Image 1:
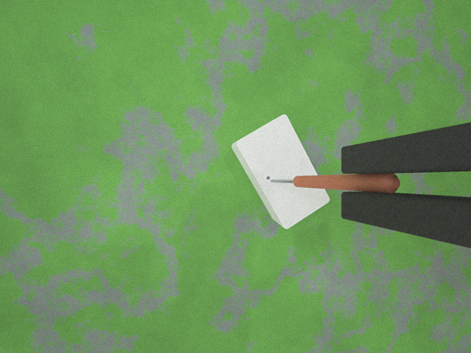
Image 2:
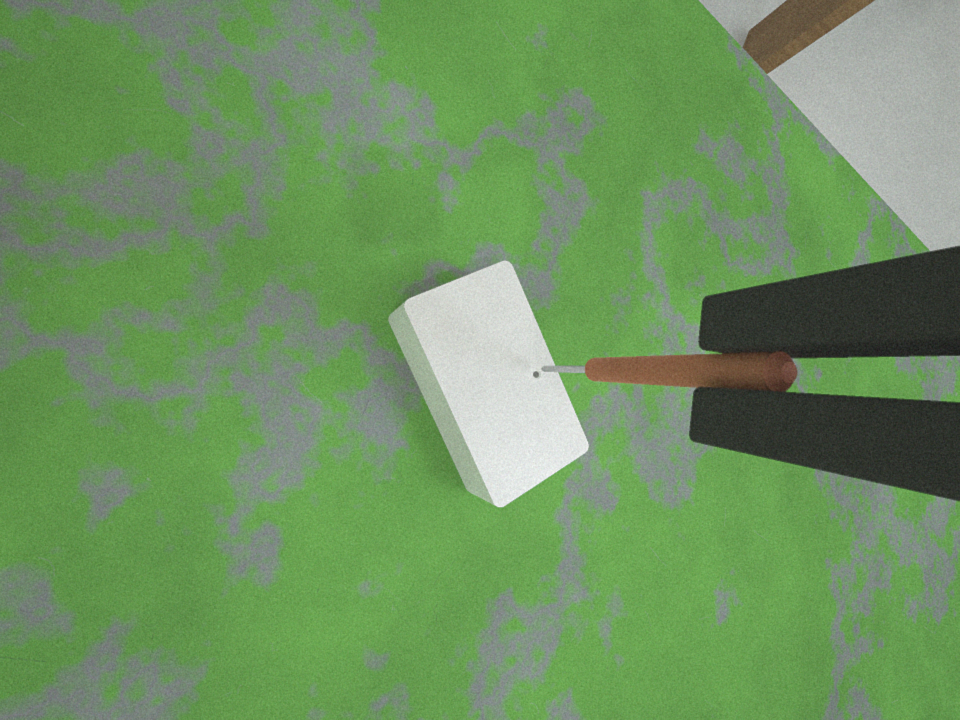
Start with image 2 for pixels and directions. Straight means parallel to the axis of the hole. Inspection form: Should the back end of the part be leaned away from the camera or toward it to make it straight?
The back end should be leaned 7° away from the camera.

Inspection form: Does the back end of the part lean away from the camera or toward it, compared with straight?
The back end leans 7° toward the camera.

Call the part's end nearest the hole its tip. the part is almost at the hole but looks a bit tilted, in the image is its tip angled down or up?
its tip is angled up.

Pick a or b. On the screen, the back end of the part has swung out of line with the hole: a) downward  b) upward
a

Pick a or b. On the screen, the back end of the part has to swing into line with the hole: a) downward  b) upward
b

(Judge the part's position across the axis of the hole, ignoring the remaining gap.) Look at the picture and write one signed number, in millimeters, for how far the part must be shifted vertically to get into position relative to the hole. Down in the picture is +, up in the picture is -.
+2 mm
